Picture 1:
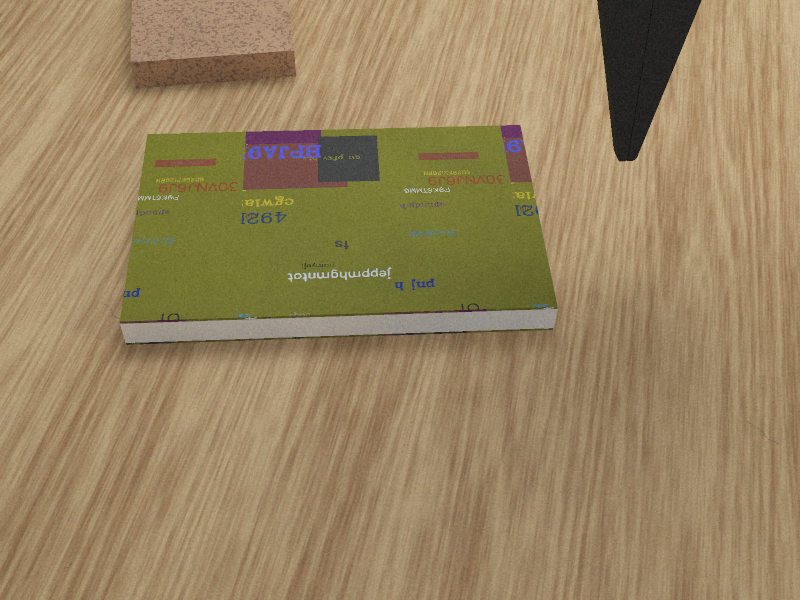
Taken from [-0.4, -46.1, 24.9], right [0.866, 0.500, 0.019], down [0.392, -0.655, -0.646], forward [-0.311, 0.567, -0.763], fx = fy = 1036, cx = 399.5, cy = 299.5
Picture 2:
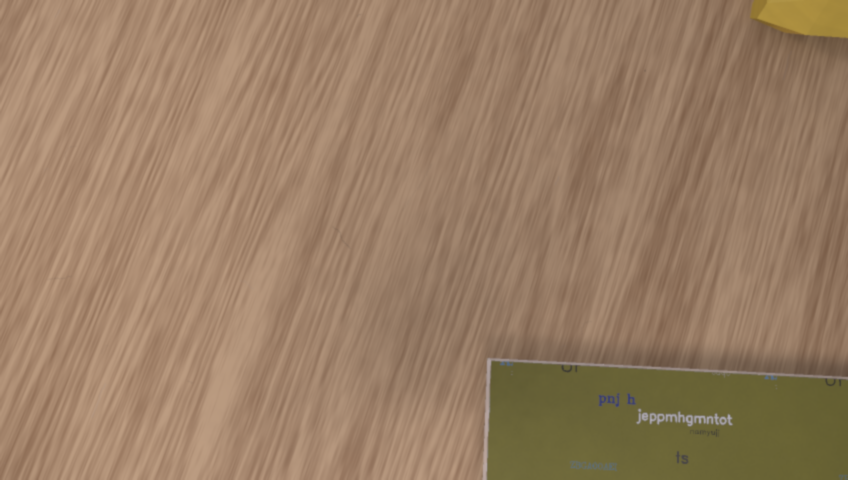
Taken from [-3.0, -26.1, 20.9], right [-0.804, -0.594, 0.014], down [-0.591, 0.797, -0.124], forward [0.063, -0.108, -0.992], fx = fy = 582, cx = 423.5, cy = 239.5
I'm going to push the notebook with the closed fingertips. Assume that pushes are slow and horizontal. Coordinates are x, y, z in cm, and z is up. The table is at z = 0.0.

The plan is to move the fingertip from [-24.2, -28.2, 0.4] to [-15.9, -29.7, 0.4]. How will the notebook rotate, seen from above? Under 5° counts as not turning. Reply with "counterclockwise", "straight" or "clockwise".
counterclockwise
